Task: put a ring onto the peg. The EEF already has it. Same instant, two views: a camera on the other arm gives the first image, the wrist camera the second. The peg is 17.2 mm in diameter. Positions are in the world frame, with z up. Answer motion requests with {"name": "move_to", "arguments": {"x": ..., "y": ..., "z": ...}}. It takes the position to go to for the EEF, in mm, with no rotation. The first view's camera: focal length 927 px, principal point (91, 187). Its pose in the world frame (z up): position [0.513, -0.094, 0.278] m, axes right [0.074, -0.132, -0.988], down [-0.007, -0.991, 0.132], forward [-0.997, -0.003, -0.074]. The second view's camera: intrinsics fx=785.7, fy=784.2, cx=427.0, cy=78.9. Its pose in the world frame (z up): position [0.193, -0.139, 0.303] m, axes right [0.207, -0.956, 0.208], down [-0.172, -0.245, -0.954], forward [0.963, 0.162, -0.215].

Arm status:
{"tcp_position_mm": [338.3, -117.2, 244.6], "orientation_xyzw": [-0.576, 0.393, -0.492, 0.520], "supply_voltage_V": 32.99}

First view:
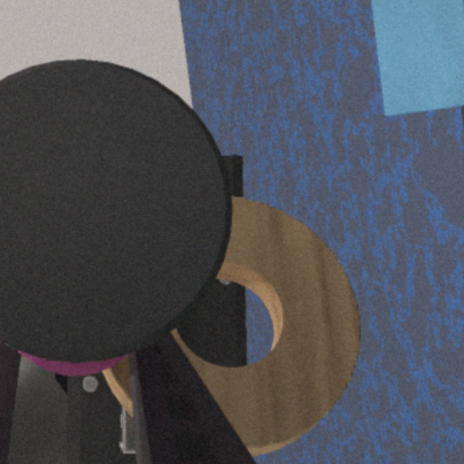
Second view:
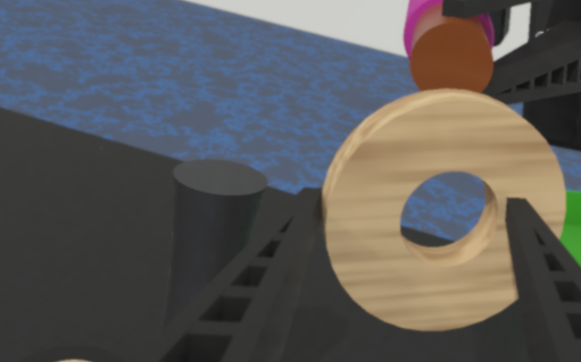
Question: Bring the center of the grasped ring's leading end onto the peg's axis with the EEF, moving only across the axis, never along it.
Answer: {"name": "move_to", "arguments": {"x": 336.9, "y": -114.2, "z": 272.4}}
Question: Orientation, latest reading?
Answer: [-0.576, 0.393, -0.492, 0.520]
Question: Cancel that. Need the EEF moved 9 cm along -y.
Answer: {"name": "move_to", "arguments": {"x": 338.3, "y": -207.2, "z": 244.6}}
